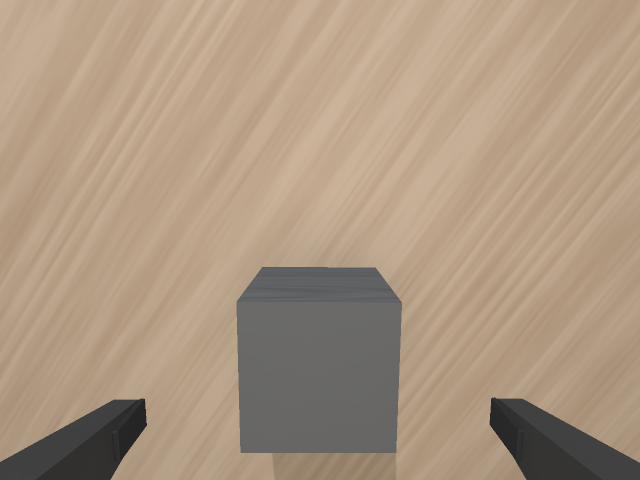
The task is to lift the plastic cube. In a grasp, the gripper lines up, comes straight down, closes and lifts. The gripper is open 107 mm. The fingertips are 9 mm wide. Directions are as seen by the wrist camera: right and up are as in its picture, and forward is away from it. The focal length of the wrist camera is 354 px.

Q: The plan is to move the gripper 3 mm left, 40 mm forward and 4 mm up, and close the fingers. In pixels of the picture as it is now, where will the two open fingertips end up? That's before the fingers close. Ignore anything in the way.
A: [184, 356] and [436, 355]

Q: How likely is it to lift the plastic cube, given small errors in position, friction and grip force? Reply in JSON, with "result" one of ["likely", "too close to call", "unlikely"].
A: {"result": "likely"}

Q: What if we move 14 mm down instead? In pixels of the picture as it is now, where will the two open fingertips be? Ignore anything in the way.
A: [146, 456] and [489, 455]
